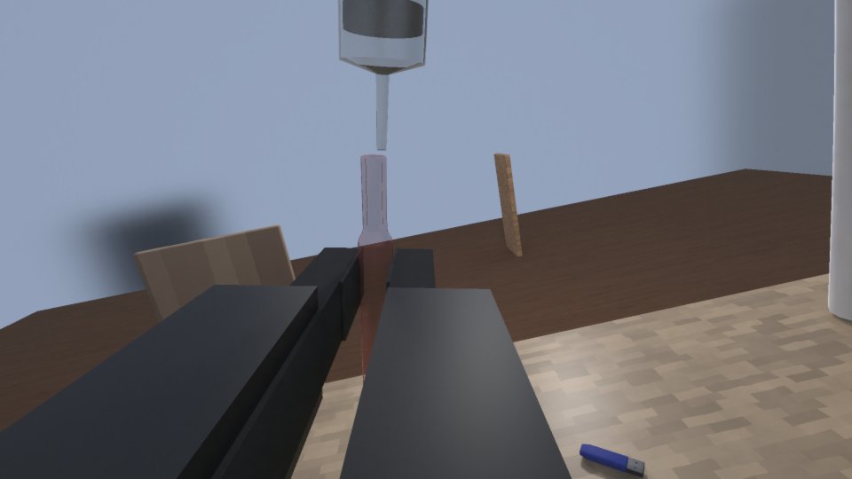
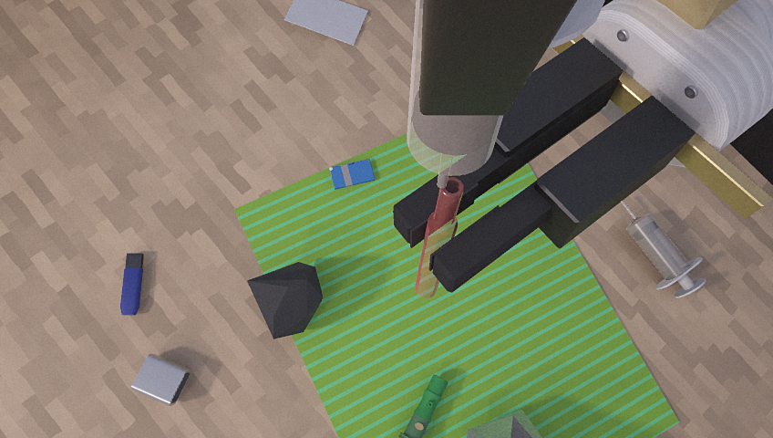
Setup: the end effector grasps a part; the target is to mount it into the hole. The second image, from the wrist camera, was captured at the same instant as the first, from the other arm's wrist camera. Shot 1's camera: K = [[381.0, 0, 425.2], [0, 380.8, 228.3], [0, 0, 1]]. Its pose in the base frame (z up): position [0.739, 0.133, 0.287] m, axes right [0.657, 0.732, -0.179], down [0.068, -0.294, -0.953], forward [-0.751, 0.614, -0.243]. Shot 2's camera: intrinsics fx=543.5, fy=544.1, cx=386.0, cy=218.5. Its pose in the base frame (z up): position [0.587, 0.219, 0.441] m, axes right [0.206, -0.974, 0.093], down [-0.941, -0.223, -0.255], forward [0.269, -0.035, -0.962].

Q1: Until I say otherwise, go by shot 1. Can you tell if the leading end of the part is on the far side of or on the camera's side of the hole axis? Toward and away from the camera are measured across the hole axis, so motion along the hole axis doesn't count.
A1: far side
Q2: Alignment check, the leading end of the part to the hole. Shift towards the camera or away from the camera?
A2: towards
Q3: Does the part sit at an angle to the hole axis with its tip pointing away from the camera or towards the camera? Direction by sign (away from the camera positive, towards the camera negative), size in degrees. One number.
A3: 1
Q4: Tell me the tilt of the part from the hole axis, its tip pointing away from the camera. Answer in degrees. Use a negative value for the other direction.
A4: 1
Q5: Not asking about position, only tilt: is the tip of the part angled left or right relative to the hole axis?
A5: left
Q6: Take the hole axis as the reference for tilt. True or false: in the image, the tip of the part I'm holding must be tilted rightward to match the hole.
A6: True
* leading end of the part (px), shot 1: (381, 149)
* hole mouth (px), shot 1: (373, 155)
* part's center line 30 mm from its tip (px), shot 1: (383, 36)
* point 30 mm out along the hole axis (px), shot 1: (370, 40)
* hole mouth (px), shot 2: (452, 186)
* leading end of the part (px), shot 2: (441, 184)
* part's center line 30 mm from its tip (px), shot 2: (453, 124)
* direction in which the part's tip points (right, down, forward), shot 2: [-0.01, 0.46, 0.89]
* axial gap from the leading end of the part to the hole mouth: 1.4 mm
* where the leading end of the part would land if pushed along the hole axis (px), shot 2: (441, 186)
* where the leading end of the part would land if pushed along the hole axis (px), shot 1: (381, 154)
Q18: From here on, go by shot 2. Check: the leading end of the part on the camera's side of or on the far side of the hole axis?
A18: camera's side
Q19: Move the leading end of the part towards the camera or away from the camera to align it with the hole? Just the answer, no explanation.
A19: away
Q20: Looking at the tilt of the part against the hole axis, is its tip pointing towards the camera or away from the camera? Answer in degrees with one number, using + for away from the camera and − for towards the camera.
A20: -1
